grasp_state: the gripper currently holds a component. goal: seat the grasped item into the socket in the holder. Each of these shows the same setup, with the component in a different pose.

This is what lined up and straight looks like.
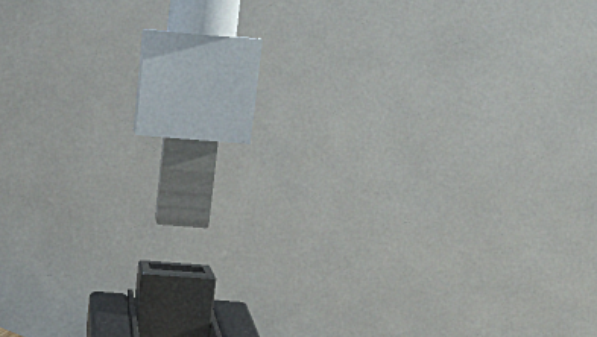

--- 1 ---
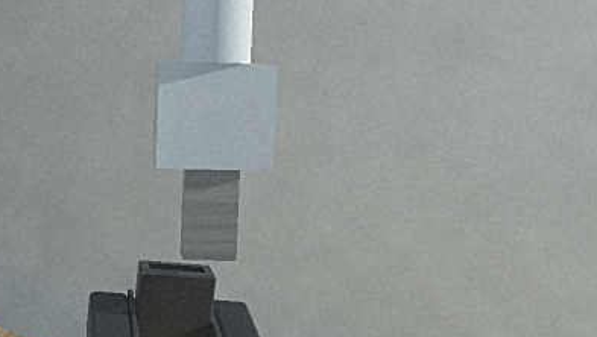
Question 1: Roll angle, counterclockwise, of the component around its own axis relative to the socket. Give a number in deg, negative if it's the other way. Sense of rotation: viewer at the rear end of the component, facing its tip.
0
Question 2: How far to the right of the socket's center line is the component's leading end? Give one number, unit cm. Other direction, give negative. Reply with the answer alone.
+0.51
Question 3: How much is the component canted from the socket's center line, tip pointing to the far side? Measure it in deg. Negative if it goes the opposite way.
-4
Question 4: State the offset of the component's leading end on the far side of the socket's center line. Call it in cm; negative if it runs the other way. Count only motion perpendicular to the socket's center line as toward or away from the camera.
-0.35
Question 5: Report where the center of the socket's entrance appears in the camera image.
(176, 267)
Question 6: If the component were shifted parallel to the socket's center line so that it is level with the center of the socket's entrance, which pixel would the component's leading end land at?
(205, 278)
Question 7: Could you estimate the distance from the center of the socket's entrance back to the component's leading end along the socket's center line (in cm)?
0.35
